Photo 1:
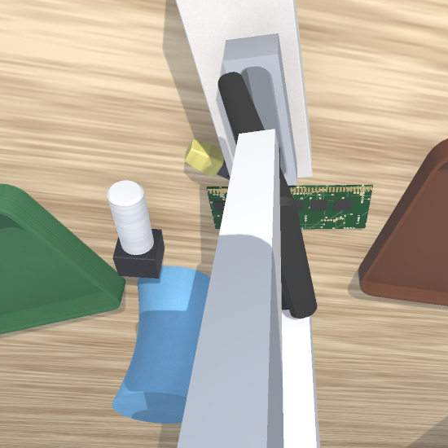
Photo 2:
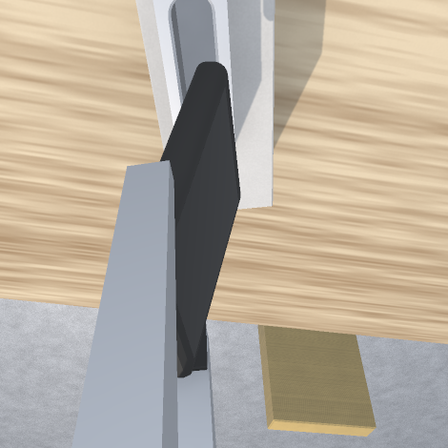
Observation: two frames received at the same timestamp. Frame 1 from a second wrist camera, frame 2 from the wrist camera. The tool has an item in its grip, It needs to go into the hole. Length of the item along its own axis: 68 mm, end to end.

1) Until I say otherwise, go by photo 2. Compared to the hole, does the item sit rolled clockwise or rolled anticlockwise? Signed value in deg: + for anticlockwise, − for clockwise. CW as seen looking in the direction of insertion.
+2

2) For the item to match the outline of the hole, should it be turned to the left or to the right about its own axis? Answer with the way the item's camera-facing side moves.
right

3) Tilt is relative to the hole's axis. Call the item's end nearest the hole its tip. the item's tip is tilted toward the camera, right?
yes

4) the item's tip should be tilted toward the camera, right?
no

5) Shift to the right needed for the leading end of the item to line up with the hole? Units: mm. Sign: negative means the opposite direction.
-5.8

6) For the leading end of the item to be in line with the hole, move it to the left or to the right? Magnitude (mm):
left, 5.8 mm

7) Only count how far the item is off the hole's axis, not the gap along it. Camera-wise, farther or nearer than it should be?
Farther

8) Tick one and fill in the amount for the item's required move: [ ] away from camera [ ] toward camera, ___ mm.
Toward camera, 7.6 mm

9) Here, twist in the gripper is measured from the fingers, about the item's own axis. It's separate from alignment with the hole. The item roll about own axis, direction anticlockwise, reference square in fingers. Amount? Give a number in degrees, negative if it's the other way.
0

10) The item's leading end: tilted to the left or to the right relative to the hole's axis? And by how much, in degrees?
right, 15°

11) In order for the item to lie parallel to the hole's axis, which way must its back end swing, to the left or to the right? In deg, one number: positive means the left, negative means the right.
-15

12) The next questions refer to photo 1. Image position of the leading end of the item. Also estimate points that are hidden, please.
[245, 136]

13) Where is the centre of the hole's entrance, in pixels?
[265, 130]

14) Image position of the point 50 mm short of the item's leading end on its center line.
[278, 226]

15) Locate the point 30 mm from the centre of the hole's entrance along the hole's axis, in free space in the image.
[262, 184]

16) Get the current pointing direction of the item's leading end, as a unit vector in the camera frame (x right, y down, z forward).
[-0.26, -0.73, 0.63]

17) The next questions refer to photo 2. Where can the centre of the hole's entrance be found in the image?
[199, 90]

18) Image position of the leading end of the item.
[221, 137]

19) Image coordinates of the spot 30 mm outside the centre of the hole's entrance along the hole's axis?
[201, 153]

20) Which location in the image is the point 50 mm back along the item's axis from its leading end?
[178, 271]

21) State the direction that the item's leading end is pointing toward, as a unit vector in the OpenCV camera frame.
[0.25, -0.85, 0.46]

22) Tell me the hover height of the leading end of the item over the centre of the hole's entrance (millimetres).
12.7 mm

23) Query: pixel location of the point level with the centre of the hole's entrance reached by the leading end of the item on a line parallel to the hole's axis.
[220, 112]

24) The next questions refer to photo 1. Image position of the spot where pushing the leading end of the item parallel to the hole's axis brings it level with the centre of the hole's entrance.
[247, 115]
